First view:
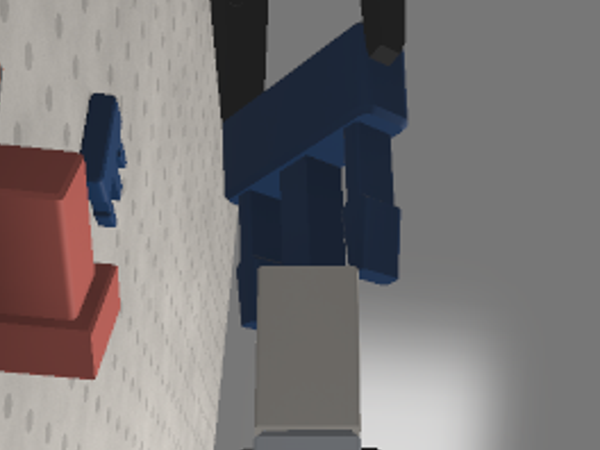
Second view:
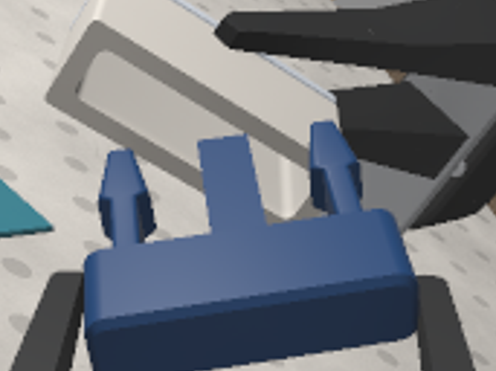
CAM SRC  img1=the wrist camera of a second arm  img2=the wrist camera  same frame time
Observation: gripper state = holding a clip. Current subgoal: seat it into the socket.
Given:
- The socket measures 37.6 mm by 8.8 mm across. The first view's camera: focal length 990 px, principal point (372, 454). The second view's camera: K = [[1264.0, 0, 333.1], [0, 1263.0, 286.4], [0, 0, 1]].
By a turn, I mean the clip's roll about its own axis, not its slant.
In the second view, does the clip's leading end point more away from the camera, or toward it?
away
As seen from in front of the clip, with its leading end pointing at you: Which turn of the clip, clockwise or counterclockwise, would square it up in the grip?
counterclockwise
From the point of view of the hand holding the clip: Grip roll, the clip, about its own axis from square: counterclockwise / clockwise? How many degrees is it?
counterclockwise, 6 degrees
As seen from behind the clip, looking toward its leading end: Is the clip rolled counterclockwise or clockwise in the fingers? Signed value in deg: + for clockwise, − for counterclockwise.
-6
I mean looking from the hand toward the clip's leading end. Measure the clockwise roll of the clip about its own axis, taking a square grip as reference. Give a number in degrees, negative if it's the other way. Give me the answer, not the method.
-6
